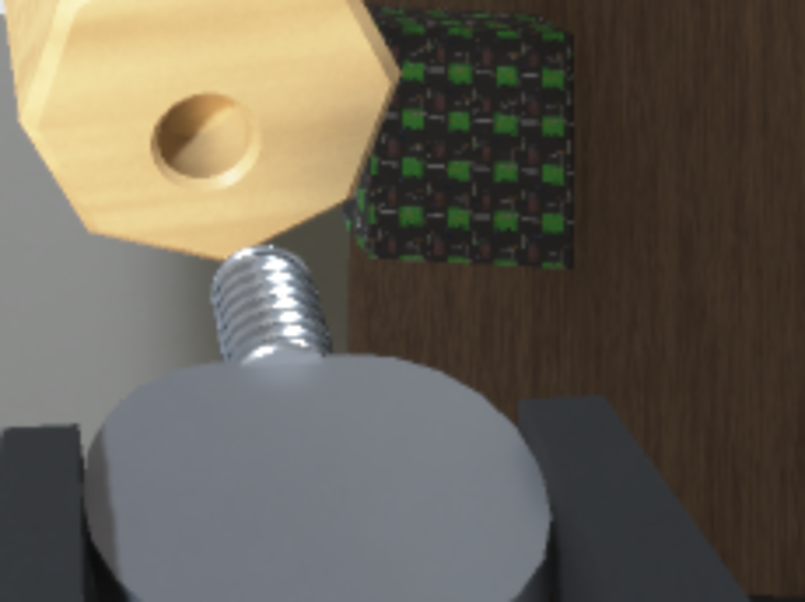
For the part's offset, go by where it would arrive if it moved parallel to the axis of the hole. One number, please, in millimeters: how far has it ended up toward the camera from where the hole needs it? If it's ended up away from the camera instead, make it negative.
+2.7 mm
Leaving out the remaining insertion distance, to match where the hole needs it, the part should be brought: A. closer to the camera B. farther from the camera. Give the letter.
B
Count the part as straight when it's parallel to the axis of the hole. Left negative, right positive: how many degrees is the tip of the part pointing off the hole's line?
5°
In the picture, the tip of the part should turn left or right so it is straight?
left
